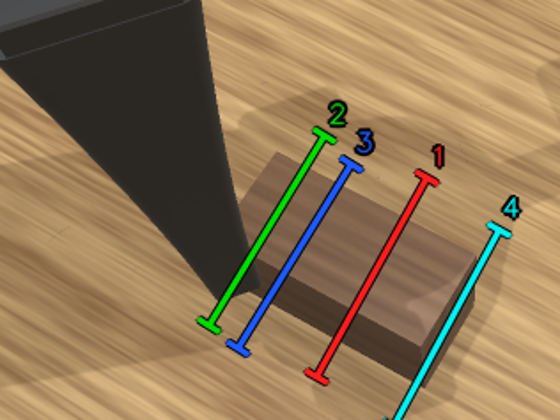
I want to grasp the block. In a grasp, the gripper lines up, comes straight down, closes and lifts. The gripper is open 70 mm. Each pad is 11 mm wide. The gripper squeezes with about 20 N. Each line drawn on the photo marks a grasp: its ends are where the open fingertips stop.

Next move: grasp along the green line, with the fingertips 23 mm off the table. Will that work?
Yes
